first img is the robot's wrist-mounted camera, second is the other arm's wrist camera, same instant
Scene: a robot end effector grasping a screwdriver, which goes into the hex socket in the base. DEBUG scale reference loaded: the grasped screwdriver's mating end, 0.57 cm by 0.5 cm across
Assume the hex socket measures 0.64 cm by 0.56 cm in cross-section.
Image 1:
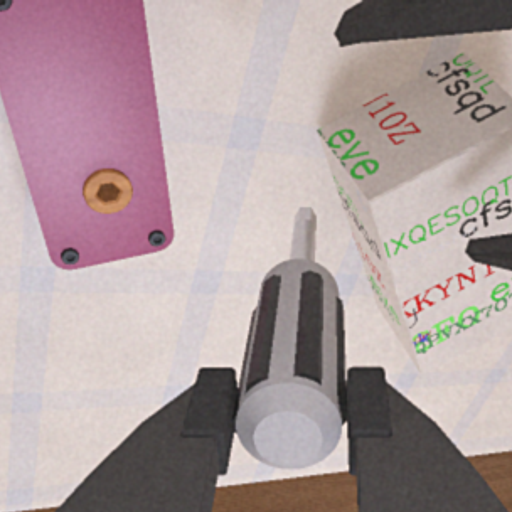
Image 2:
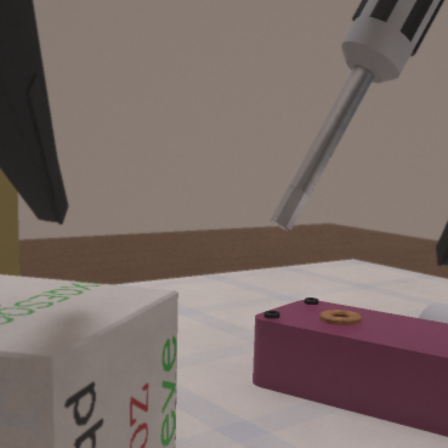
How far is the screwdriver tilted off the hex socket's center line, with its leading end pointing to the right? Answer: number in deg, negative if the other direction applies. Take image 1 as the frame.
16
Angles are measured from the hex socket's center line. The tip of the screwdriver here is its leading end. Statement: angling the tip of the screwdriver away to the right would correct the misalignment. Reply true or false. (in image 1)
false
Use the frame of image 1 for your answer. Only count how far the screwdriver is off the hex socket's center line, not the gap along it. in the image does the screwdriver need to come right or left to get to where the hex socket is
left
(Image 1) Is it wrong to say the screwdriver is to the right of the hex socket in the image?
No
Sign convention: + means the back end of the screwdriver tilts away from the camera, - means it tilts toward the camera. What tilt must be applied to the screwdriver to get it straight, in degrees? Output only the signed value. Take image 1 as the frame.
+24
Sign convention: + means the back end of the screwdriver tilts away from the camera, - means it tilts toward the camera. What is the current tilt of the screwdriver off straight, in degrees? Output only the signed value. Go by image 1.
-24
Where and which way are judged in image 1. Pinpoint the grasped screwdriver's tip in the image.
[305, 216]
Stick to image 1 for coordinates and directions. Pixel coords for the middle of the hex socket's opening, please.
[108, 193]
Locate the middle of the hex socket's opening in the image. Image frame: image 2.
[340, 314]
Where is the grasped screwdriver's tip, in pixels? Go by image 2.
[280, 226]
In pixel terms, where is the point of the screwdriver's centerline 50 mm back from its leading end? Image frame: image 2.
[375, 51]
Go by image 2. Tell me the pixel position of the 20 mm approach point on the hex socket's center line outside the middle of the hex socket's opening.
[344, 252]
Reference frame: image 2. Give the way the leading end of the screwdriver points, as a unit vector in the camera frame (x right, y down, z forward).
[-0.48, 0.88, -0.02]
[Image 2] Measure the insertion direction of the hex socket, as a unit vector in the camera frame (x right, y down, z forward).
[-0.05, 0.98, 0.18]
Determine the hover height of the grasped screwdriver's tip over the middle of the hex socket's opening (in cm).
3.18 cm
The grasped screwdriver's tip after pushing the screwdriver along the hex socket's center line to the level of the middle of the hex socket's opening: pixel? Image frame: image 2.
[274, 349]
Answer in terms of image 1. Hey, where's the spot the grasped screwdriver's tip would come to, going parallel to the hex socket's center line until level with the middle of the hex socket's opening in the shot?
[265, 151]
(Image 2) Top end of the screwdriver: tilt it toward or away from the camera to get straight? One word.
toward
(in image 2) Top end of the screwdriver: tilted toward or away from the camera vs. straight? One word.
away
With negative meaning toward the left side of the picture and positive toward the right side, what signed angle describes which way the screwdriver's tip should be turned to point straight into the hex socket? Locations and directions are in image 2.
+25°
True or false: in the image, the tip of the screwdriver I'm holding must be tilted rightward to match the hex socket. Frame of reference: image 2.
True
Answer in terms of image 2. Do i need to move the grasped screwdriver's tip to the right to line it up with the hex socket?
yes
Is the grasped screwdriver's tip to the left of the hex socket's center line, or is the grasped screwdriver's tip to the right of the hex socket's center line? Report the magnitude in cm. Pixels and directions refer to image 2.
left, 1.82 cm
